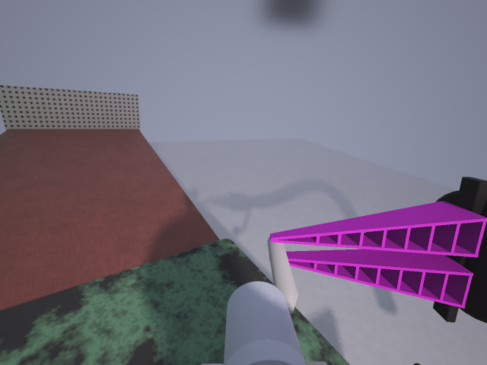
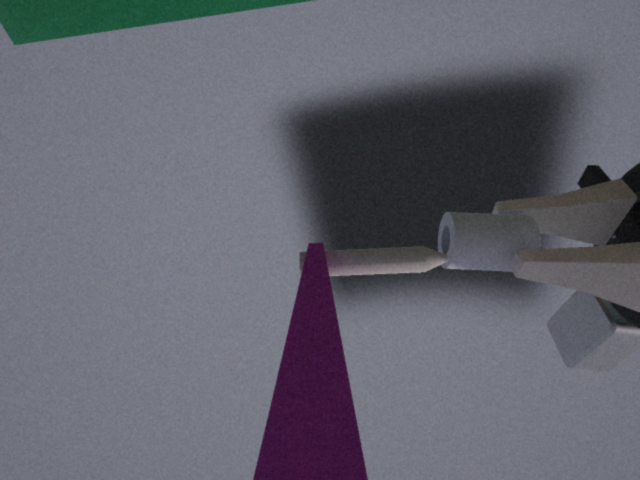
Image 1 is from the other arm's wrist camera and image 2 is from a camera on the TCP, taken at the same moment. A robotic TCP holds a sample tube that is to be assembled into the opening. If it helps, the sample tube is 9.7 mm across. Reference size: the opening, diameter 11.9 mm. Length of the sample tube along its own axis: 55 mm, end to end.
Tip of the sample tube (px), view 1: (290, 311)
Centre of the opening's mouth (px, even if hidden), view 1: (257, 309)
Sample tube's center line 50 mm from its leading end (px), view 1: (275, 246)
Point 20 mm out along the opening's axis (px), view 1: (253, 278)
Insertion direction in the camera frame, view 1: [0.04, 0.14, -0.99]
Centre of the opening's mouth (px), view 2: (445, 240)
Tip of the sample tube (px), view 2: (447, 258)
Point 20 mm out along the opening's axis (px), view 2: (395, 237)
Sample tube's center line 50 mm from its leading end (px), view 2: (313, 263)
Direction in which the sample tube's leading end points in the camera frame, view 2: [1.00, -0.05, -0.04]
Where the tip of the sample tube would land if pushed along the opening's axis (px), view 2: (454, 258)
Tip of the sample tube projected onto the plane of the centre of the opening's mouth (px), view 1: (291, 316)
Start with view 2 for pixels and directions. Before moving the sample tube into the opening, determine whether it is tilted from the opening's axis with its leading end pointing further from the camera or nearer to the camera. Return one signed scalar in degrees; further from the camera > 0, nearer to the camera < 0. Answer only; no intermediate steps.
-1
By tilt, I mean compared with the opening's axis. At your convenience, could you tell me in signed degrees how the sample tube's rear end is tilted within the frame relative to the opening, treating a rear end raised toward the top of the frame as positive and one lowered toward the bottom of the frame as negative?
-5°
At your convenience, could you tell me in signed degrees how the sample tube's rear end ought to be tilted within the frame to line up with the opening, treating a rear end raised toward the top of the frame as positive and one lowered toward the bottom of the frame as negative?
+5°
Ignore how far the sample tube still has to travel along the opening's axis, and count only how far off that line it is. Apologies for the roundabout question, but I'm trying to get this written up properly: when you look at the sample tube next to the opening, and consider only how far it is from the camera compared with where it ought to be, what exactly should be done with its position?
Move it farther from the camera
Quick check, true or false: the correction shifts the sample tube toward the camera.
False
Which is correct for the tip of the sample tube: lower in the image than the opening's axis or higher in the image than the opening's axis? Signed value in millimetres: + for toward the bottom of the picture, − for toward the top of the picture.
6.9
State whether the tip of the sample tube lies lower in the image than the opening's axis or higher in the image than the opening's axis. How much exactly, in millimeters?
Lower, 6.9 mm
